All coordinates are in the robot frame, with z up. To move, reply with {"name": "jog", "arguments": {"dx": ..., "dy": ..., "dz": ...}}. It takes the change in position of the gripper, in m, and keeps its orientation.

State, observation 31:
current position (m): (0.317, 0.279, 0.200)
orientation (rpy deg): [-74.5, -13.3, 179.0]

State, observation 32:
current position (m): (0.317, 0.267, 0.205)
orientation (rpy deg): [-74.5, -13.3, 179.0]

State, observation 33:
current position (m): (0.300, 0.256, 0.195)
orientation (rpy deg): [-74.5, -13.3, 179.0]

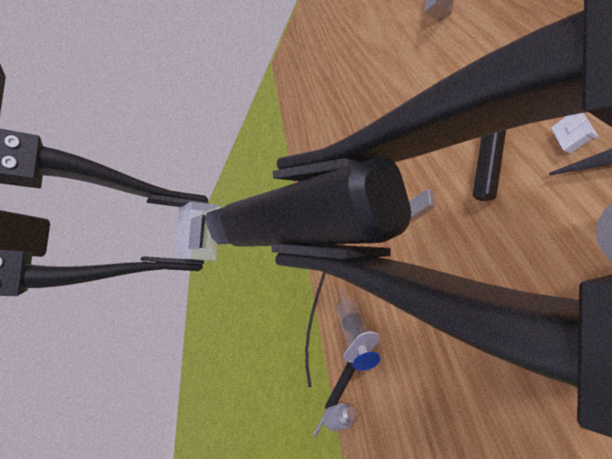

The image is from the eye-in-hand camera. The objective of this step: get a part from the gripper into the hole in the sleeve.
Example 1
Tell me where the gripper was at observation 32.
(0.317, 0.267, 0.205)
